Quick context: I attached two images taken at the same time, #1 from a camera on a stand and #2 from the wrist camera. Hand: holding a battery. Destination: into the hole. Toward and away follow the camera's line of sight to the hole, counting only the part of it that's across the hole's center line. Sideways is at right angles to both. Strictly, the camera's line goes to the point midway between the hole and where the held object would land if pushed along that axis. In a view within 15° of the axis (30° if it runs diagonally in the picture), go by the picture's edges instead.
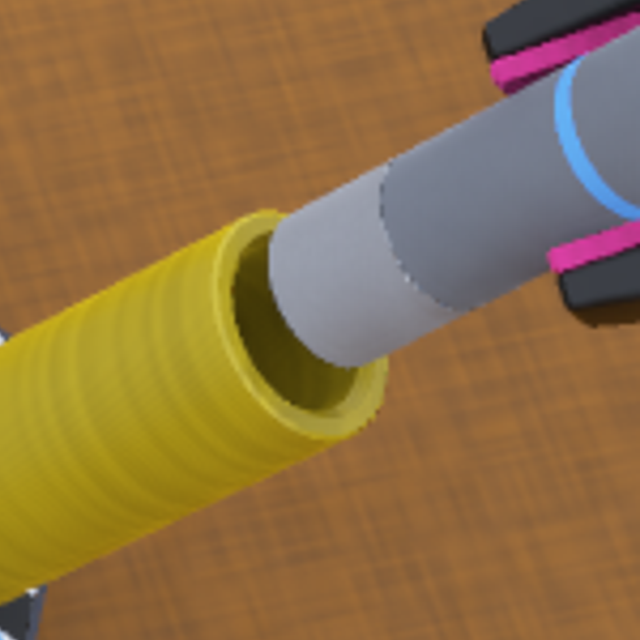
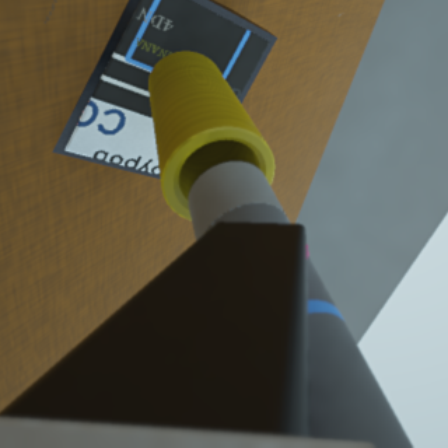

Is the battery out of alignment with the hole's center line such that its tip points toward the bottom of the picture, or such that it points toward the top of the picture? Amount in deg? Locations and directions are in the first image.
1° down
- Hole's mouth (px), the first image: (303, 324)
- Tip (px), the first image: (325, 290)
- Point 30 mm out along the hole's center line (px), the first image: (565, 193)
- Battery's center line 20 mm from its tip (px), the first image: (498, 200)
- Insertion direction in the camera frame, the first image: [-0.58, 0.29, 0.76]
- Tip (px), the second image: (229, 194)
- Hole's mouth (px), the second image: (222, 177)
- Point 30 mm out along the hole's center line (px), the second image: (266, 295)
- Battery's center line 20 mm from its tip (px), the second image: (258, 271)
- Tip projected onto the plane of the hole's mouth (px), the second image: (225, 184)
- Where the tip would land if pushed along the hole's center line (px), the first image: (295, 306)

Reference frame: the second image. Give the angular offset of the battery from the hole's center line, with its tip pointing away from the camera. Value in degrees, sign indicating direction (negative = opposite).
-1
